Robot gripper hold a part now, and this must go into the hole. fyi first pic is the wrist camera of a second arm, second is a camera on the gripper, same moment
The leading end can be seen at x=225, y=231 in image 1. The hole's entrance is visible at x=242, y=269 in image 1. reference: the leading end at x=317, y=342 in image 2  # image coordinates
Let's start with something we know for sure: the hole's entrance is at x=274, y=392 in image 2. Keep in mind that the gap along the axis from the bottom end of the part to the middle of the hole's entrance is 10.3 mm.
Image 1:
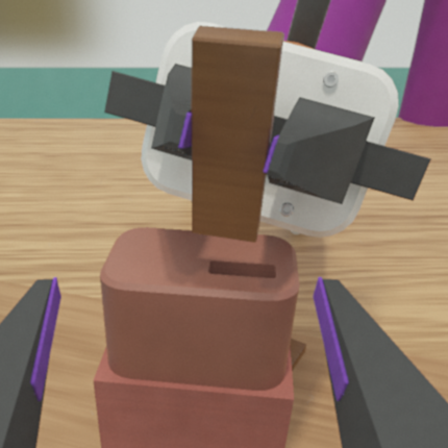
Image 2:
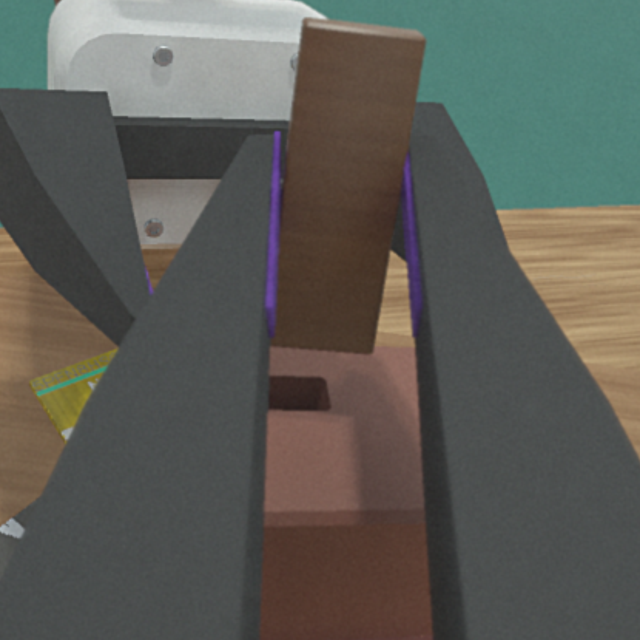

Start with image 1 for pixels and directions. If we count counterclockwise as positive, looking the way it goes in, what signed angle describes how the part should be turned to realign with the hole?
7°
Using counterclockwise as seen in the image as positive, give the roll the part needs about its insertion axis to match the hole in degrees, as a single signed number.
7
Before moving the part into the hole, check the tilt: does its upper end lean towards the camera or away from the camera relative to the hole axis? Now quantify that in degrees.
towards, 16°
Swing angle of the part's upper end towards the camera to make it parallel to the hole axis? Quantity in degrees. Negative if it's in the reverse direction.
-16
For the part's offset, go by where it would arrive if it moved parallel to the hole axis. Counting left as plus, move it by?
-4.7 mm
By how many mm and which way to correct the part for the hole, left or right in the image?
4.7 mm right
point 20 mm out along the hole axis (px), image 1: x=248, y=192
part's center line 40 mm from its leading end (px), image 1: x=236, y=62
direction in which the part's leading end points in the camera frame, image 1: [0.02, 0.63, 0.77]
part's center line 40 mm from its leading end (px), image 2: x=358, y=63
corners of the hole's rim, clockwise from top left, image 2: x=217, y=374, x=325, y=376, x=332, y=411, x=219, y=410
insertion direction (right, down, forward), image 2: [-0.18, 0.82, 0.55]
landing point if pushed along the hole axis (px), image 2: x=305, y=391
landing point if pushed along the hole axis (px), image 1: x=223, y=268
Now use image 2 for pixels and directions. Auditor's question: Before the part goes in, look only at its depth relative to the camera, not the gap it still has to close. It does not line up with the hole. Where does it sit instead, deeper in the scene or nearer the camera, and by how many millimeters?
Deeper in the scene, 1.6 mm
